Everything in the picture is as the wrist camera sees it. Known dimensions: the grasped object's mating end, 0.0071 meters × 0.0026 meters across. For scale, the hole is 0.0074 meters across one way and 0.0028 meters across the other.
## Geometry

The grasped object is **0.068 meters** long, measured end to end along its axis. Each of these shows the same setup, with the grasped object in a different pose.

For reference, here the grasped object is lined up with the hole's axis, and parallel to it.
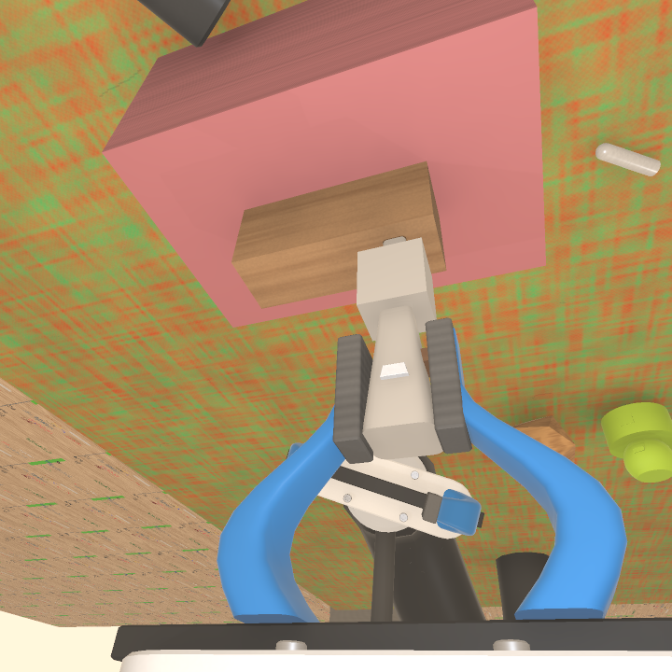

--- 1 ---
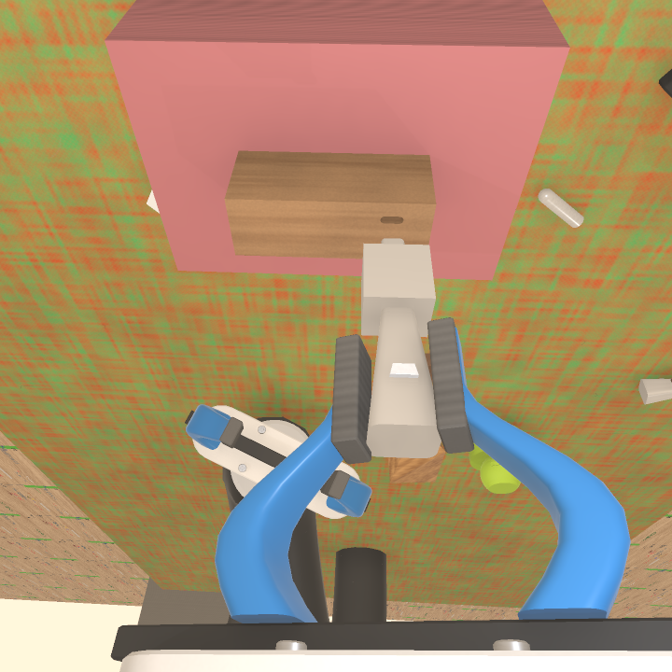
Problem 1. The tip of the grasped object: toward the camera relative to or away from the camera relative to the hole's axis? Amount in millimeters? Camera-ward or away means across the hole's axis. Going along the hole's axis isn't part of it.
0 mm

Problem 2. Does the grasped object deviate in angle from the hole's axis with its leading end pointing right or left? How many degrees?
0°

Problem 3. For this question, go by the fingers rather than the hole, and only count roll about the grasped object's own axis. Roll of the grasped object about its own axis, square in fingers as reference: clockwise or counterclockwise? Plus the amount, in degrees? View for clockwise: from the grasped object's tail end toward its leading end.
19° clockwise

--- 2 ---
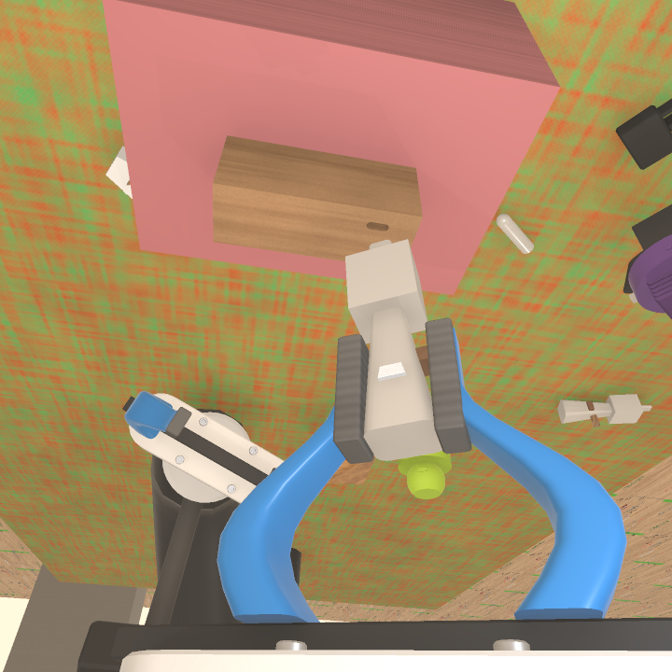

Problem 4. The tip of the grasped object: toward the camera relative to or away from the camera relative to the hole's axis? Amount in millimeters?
2 mm toward

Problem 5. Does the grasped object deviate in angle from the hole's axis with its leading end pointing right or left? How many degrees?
3° left

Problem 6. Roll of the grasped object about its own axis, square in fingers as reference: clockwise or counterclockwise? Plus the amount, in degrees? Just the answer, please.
0°
